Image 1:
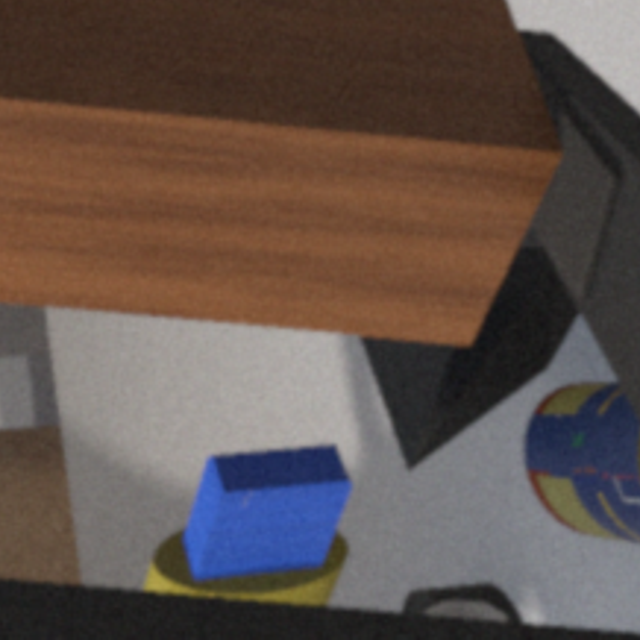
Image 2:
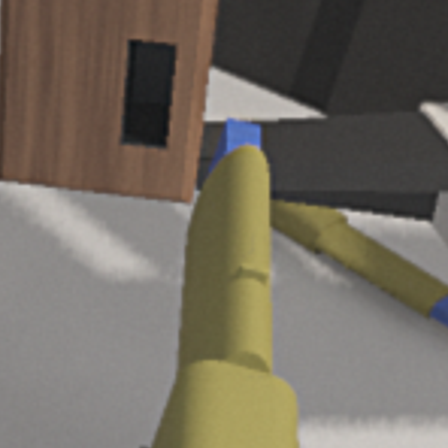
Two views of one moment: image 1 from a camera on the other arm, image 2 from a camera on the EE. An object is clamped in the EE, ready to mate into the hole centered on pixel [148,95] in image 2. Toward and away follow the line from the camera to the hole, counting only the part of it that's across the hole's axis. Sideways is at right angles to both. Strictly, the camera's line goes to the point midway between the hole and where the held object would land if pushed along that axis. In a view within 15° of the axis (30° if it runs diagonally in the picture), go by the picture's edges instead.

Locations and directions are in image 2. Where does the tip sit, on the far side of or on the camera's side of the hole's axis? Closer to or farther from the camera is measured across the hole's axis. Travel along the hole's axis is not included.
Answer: far side

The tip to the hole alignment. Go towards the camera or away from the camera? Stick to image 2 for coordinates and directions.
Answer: towards

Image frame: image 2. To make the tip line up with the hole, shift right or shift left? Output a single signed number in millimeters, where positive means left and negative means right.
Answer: 12.4

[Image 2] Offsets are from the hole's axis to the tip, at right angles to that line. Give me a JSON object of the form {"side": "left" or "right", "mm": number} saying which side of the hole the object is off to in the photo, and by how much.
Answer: {"side": "right", "mm": 12.4}

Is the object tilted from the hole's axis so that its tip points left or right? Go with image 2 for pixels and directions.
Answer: left

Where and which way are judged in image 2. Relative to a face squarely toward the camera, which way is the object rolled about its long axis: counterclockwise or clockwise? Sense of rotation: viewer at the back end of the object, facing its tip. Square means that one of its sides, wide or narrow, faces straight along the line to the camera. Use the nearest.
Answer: clockwise

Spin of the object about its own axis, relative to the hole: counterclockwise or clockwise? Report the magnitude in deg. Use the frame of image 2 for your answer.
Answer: clockwise, 11 degrees

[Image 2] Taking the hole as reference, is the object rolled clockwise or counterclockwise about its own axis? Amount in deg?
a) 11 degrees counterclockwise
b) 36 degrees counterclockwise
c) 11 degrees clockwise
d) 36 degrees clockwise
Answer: c

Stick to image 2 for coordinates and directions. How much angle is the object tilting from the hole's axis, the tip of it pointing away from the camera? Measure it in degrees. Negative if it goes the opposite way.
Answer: -1
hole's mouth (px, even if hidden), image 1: (276, 273)
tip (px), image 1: (281, 467)
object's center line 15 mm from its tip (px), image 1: (252, 552)
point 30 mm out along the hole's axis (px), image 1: (218, 444)
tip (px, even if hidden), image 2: (228, 163)
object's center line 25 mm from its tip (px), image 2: (225, 258)
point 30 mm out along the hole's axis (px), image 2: (126, 192)
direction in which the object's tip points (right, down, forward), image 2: [0.04, -0.56, 0.83]
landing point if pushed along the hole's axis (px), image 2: (232, 119)
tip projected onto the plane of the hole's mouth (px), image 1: (314, 382)
